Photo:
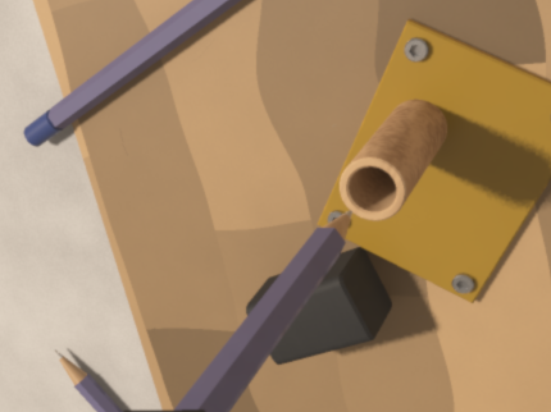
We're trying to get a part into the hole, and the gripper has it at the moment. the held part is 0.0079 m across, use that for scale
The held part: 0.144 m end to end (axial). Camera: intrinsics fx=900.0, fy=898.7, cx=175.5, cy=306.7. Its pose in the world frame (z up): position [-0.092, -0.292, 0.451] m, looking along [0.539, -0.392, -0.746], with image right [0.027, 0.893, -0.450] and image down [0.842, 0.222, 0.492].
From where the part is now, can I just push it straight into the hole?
Yes. It's lined up and straight, so slide it straight in.
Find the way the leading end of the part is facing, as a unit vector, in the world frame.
[0.00, 0.00, -1.00]
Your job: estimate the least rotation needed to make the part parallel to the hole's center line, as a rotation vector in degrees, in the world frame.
[0, 0, 0]
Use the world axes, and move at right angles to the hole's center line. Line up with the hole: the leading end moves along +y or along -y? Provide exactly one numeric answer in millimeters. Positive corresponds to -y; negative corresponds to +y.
-1.1
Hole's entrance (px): [371, 190]
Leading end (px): [350, 211]
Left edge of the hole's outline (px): [348, 185]
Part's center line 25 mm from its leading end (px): [313, 261]
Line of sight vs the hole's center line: 28°
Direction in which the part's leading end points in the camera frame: [0.45, -0.49, 0.75]
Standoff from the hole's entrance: 13.0 mm
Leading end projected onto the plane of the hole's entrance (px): [367, 189]
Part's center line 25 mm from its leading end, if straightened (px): [314, 261]
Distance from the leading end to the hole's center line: 1.1 mm
